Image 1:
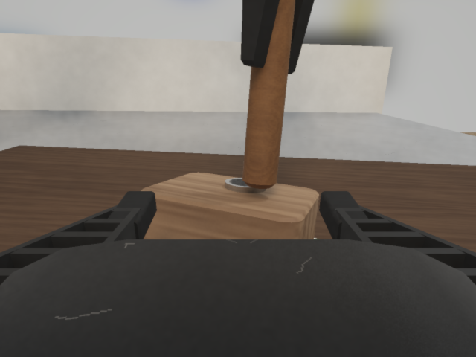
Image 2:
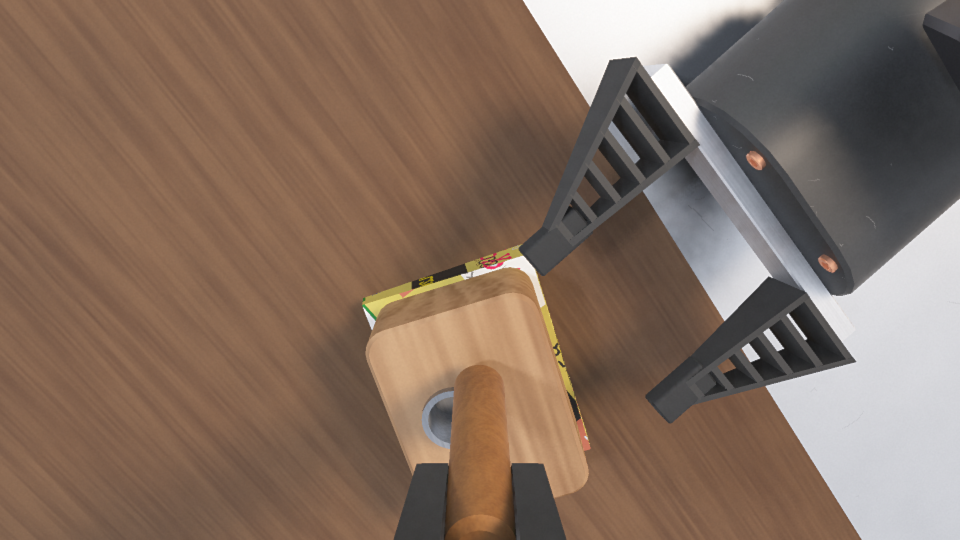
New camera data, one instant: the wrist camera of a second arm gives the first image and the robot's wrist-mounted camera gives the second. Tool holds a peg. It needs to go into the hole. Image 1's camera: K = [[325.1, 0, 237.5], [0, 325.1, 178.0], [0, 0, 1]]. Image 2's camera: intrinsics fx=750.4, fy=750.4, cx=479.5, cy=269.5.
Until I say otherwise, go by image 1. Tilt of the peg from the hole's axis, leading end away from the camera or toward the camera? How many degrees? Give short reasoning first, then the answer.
If it were straight, the peg would be seen about 77° from end-on
It's seen about 76° from end-on
Its back end leans 77 - 76 = 1° toward the camera, so its leading end points away from the camera
=> 1 degree away

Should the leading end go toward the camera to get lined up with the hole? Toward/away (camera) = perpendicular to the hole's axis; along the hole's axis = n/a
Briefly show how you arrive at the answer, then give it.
Image 1: leading end at [259, 185], hole at [245, 182]
Image 2: leading end at [479, 384], hole at [454, 420]
Let g be the gap along the axis, d the offset away from image 1's camera, and s the offset to the right in image 1
s ≈ 5.7 mm
In image 1 it looks -1.0 mm out along the axis: 0.97 g + 0.23 d = -1.0
In image 2 it looks 6.2 mm across the axis (right is positive): -0.76 d - 0.64 s = 6.2
Solving: g = 2.0 mm, d = -13.0 mm
=> No

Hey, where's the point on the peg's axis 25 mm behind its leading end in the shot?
[264, 122]

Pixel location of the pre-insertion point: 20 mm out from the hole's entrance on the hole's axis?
[249, 137]

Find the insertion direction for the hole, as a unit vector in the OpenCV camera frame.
[-0.06, 0.97, 0.22]

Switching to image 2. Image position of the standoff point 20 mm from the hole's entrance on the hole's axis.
[451, 458]

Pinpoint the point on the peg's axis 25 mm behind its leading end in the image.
[479, 428]

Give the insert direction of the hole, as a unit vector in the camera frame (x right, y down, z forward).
[0.00, -0.30, 0.95]

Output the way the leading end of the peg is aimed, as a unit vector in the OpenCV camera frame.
[0.00, -0.29, 0.96]

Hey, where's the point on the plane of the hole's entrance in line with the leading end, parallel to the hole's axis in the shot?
[479, 381]

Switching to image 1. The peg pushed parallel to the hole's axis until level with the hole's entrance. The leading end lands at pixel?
[258, 190]
